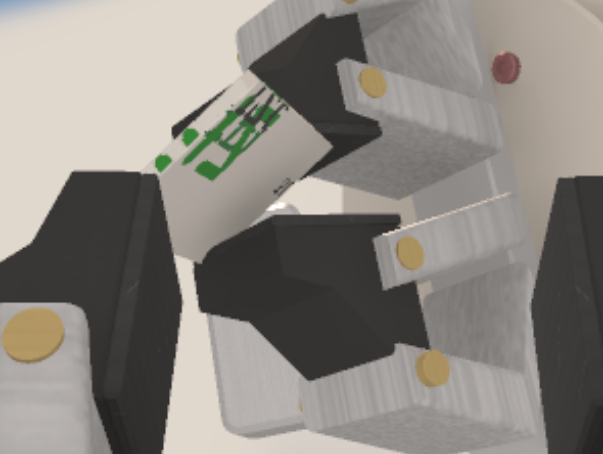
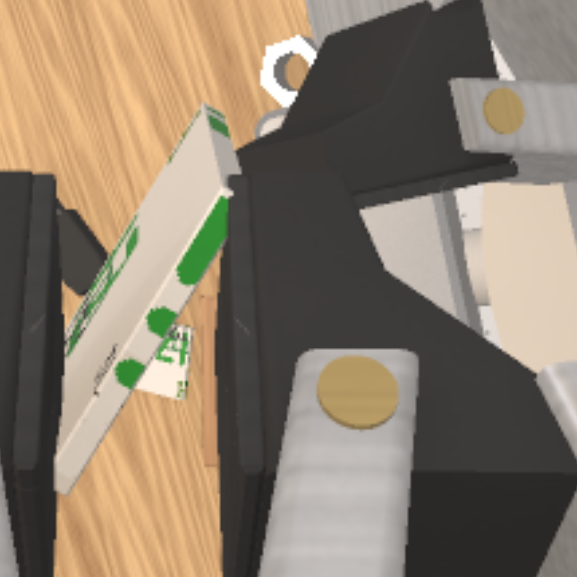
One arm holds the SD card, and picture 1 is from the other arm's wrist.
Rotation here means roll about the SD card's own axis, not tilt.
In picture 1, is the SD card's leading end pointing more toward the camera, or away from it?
Toward
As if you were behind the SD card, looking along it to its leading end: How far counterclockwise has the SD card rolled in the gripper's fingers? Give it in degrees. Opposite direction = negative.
-30.0
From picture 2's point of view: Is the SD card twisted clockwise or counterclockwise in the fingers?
Clockwise
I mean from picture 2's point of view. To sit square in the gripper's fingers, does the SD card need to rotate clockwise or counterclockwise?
Counterclockwise
